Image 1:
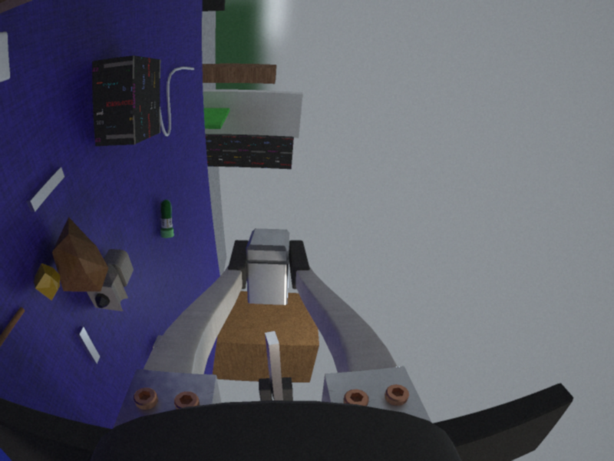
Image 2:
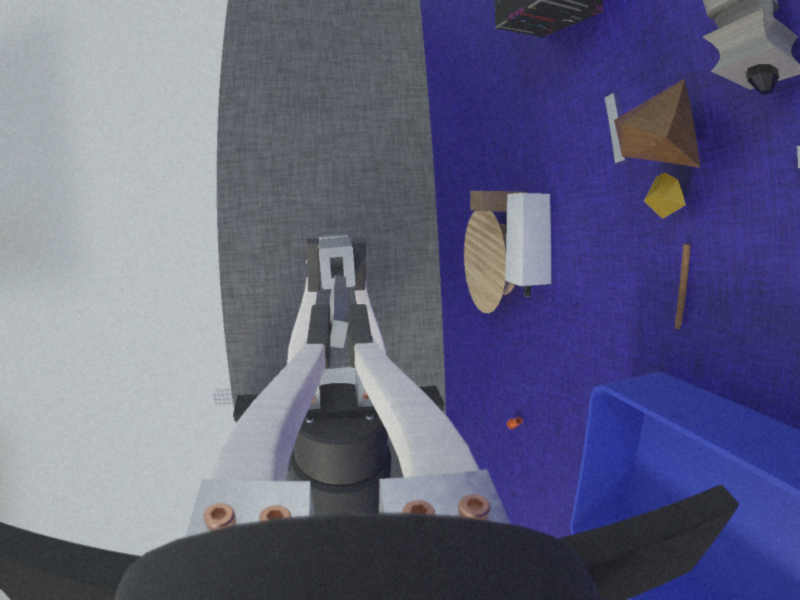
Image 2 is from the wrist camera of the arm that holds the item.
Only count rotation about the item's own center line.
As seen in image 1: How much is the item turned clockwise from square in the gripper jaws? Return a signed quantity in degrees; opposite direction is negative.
-12

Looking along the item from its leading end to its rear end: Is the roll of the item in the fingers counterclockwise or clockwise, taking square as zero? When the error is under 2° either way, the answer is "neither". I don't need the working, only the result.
counterclockwise

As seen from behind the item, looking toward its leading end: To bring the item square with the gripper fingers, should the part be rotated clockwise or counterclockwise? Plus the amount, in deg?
12° counterclockwise

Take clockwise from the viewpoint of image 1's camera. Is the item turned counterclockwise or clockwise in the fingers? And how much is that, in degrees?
12° counterclockwise
